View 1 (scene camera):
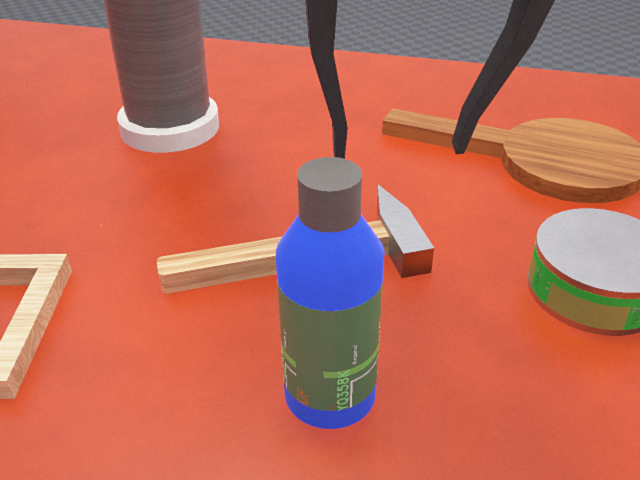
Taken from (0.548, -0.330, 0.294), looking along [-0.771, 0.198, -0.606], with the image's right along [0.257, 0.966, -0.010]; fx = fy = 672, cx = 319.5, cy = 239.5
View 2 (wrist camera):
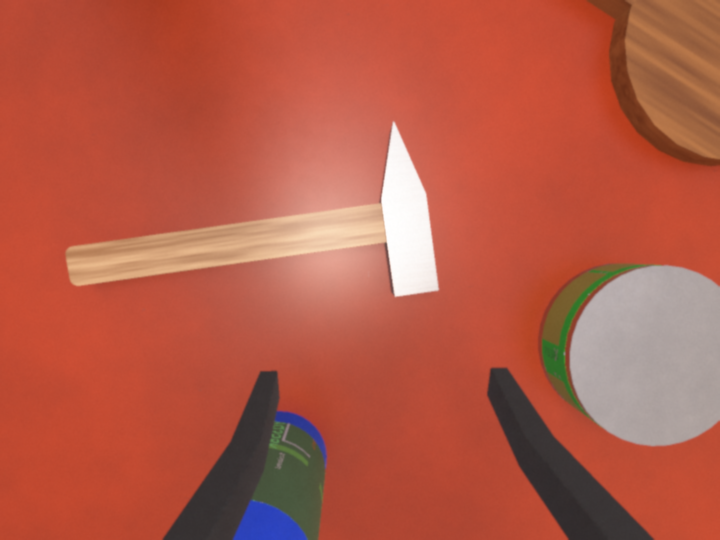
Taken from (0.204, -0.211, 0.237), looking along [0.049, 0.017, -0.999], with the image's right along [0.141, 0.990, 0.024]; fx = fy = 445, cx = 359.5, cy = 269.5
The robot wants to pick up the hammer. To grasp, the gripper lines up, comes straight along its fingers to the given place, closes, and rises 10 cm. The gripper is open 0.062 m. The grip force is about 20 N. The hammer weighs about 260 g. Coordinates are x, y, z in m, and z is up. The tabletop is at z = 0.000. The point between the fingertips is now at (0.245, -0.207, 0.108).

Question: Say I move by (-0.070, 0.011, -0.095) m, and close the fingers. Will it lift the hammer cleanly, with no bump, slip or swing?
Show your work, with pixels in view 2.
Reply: Open fingertips: (309, 187) and (432, 186)
Their height above the table: 0.012 m
Way in: clear.
The fingers overlap it by 0.012 m from their tips.
Width at the pads: 0.020 m
Once gripped, the pads press on it about 10° from head-on.
Weight: about 260 g
Center of mass: (385, 228)
The pads can hold that.
Answer: Yes

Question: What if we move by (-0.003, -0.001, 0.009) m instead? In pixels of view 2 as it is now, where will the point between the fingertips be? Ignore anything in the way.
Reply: (381, 384)
